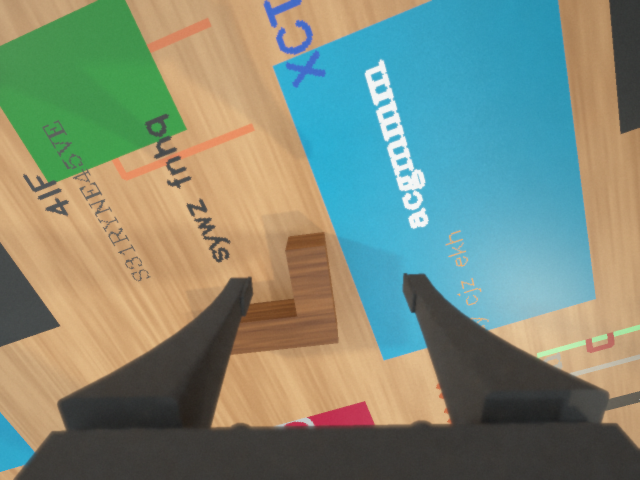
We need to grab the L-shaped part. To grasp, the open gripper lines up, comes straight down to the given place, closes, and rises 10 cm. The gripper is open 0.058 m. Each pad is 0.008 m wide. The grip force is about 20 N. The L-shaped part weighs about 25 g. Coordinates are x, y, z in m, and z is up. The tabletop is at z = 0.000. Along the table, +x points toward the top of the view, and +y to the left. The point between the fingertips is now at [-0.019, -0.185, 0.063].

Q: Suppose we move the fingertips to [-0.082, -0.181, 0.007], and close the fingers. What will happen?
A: A finger hits the L-shaped part on the way in.
